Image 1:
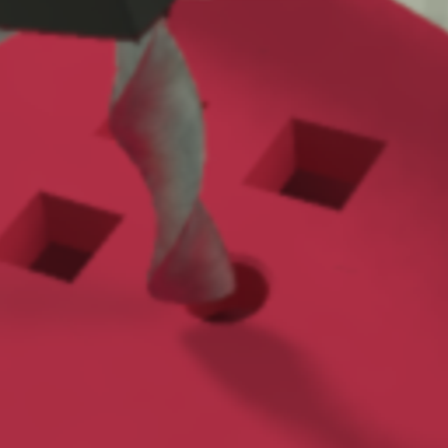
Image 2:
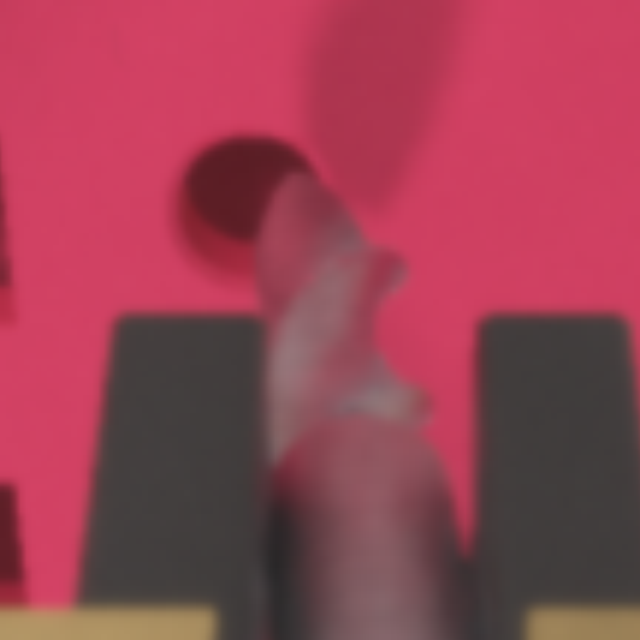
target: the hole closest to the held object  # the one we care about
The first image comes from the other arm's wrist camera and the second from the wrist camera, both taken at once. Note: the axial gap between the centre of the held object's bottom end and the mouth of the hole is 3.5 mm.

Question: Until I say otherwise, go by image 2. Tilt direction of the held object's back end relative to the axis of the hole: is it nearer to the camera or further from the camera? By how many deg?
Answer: nearer, 0.4°
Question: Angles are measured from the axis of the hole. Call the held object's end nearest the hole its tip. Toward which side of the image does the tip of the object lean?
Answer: Left
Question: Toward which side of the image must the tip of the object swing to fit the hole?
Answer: Right
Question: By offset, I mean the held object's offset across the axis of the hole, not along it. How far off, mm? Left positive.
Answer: -4.3 mm
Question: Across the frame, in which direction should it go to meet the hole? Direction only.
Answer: left
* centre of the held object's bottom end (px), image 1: (191, 289)
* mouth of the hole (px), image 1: (225, 287)
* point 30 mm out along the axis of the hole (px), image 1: (187, 37)
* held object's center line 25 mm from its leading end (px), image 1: (148, 87)
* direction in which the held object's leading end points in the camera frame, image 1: [0.12, 0.69, 0.71]
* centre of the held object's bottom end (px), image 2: (327, 236)
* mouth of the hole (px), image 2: (251, 209)
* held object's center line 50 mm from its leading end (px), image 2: (373, 616)
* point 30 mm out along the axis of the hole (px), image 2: (226, 398)
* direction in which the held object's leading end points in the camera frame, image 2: [-0.05, -0.21, 0.98]
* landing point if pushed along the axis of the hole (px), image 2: (328, 217)
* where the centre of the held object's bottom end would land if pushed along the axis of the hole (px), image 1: (196, 314)
